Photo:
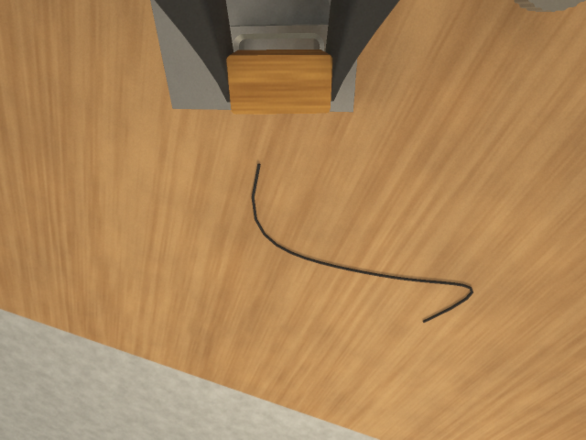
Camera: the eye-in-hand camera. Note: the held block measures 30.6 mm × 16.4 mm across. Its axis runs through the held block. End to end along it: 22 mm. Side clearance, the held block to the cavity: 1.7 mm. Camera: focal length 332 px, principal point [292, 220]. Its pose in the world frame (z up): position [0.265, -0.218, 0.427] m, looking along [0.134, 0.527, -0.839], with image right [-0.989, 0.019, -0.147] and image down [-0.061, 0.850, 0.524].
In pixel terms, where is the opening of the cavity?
[278, 66]
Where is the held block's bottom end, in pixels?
[280, 75]
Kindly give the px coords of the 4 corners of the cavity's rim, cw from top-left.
[236, 39], [319, 38], [318, 91], [241, 90]
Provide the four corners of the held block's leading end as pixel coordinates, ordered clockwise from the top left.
[234, 49], [324, 49], [322, 99], [238, 100]
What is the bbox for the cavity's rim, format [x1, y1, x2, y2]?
[236, 38, 319, 91]
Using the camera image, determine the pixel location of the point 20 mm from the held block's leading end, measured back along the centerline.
[280, 84]
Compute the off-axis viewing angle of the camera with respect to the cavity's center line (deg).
13°
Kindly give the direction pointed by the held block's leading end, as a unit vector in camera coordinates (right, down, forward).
[-0.04, -0.51, 0.86]
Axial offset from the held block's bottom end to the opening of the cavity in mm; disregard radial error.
Can't tell exactly from nearly end-on: about 16 to 33 mm. A side view would settle it.
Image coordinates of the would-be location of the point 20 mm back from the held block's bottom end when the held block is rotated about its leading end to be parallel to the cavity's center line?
[268, 86]
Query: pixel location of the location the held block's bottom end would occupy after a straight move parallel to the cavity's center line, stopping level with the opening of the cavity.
[290, 66]
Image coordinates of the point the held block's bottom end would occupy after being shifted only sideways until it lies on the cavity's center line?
[265, 75]
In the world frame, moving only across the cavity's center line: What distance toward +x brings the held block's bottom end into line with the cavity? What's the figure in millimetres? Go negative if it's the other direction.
+5
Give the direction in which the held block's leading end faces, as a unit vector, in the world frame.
[0.18, 0.02, -0.98]
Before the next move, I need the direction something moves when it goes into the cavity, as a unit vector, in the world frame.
[0.00, 0.00, -1.00]
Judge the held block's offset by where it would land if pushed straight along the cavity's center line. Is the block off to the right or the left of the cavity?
It's off to the right.
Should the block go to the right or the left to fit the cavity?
It should go to the left.
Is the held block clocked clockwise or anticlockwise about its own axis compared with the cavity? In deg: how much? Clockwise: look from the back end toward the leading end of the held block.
clockwise, 1°
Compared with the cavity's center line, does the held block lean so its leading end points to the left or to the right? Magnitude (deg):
left, 10°
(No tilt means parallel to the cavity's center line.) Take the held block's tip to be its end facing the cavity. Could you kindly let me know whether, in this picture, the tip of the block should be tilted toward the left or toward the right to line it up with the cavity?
The tip should be tilted toward the right.
